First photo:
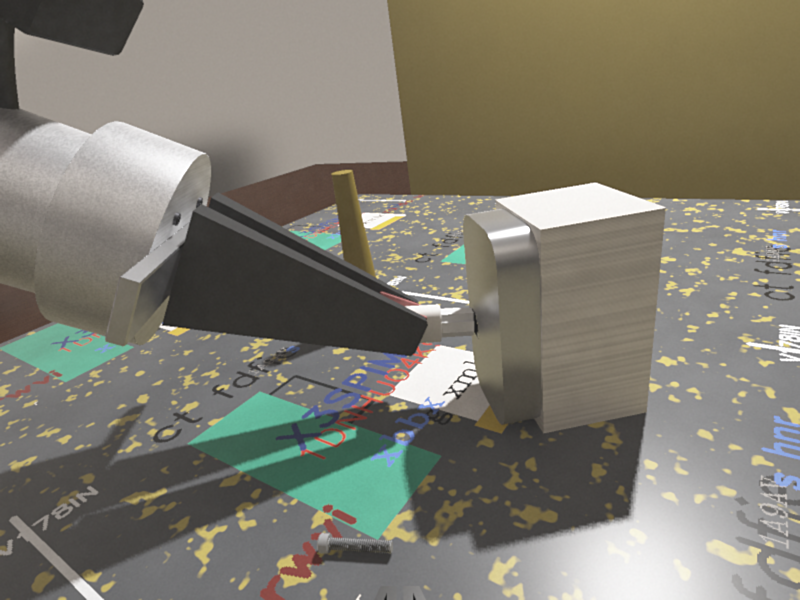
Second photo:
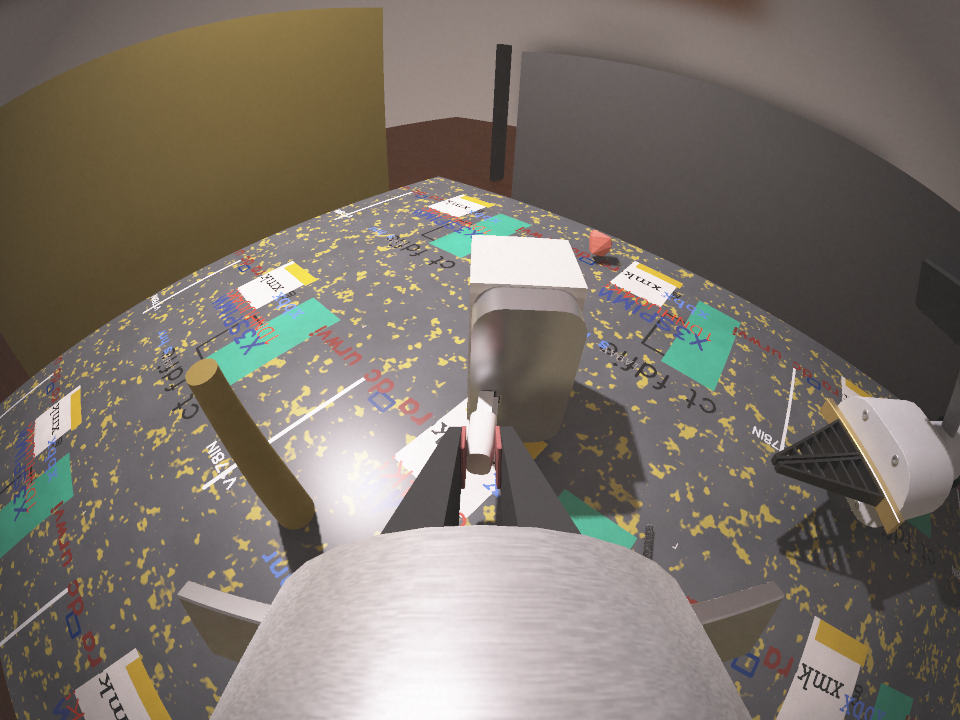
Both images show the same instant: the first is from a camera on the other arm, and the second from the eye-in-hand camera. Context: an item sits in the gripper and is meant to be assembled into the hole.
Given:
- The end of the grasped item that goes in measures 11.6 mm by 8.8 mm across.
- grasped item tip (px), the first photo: (472, 321)
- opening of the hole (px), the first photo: (474, 323)
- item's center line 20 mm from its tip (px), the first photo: (429, 323)
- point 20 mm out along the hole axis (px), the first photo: (432, 331)
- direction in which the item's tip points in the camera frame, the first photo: [1.00, -0.06, 0.02]
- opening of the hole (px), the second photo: (487, 399)
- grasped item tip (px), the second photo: (486, 399)
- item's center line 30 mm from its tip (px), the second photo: (480, 449)
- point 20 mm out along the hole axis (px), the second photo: (488, 434)
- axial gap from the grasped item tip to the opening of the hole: 0.9 mm
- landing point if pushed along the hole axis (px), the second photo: (486, 398)
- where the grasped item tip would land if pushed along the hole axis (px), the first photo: (474, 320)

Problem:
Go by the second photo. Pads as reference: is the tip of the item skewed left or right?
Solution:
right

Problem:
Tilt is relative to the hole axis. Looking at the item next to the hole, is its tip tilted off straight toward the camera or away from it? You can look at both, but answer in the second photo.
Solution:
Its tip is tilted off away from the camera.

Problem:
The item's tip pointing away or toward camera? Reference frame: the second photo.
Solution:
away

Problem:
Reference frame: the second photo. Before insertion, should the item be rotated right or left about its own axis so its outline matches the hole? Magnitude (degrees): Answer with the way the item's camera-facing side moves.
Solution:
right, 2 degrees

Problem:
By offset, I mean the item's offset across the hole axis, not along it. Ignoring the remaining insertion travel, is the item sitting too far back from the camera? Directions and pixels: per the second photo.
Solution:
No.

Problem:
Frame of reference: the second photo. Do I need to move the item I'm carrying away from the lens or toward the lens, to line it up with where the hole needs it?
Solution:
I need to move it away from the lens.
